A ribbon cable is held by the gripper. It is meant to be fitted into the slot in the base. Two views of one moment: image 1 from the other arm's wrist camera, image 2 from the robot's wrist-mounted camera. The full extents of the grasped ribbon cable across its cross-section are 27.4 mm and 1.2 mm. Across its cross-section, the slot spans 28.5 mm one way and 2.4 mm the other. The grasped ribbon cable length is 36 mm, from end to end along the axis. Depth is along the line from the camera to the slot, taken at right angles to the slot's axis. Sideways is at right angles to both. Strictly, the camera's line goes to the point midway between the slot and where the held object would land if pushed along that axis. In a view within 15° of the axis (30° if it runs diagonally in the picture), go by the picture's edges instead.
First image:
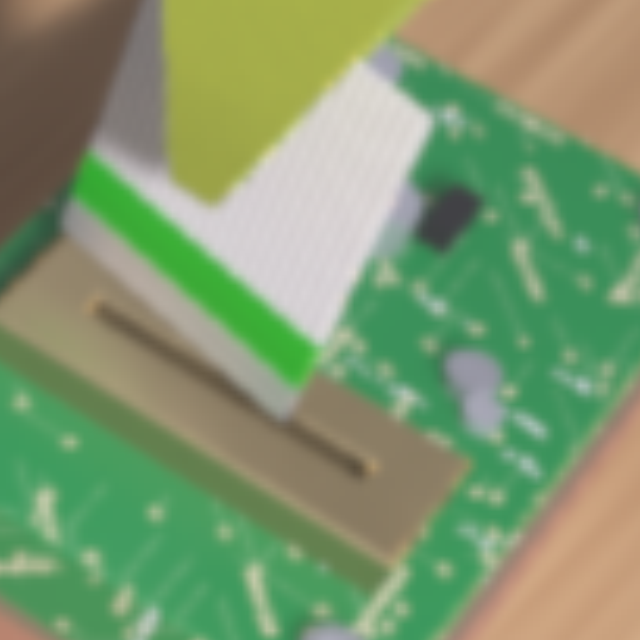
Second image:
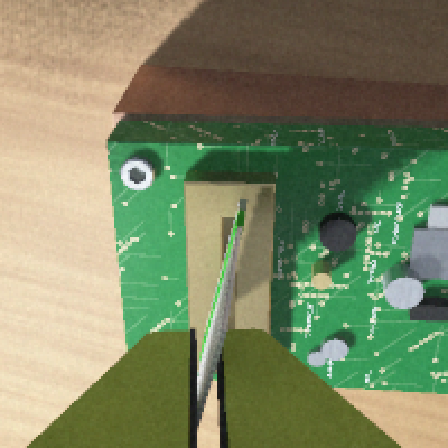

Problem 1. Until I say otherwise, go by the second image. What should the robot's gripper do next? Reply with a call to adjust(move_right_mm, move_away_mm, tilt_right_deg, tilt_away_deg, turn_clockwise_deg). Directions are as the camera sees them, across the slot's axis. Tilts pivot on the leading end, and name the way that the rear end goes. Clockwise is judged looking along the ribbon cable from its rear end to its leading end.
adjust(1.2, 6.6, 0, 0, -13)

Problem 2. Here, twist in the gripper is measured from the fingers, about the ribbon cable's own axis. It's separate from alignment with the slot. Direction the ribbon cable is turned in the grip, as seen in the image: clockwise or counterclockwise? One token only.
clockwise

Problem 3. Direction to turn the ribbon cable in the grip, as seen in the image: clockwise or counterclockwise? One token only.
counterclockwise
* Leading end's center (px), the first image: x=172, y=318
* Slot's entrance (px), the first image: x=226, y=384
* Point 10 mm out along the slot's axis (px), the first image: x=259, y=310
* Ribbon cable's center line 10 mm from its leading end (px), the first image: x=204, y=242
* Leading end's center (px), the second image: x=225, y=267
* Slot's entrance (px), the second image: x=228, y=287
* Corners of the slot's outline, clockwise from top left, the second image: x=222, y=218, x=235, y=218, x=234, y=349, x=222, y=348
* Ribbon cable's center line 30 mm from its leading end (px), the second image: x=205, y=380
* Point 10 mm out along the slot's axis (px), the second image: x=224, y=318
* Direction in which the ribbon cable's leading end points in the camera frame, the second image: [0.11, -0.52, 0.85]
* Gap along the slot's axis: 3.9 mm
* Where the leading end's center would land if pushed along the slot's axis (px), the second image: x=227, y=256
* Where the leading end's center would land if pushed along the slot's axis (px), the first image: x=160, y=347
